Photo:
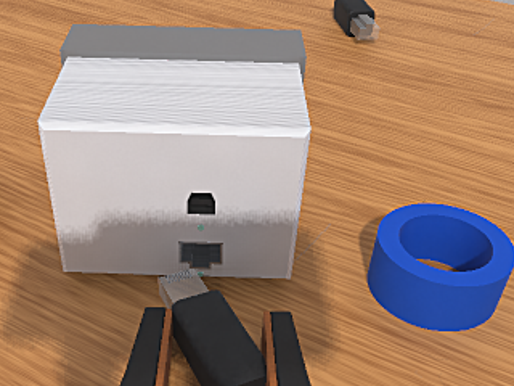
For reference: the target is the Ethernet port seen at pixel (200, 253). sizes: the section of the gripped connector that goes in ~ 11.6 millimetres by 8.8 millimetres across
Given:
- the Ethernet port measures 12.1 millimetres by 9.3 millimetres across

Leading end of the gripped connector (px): (176,280)
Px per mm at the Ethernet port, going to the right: 3.2
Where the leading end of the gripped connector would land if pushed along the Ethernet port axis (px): (177,264)
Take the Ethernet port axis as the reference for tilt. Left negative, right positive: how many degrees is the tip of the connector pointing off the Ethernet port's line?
-25.8°
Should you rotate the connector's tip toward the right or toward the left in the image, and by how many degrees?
Toward the right, 25.8°
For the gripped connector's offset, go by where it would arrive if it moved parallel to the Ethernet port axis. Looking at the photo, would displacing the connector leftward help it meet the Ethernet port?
No
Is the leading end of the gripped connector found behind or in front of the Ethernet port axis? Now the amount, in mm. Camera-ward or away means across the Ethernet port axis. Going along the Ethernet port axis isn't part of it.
5.2 mm behind
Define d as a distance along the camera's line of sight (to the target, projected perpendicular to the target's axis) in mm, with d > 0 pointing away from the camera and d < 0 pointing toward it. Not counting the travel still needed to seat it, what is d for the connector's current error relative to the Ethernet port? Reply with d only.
5.2
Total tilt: 25.9°
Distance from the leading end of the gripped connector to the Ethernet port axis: 8.7 mm
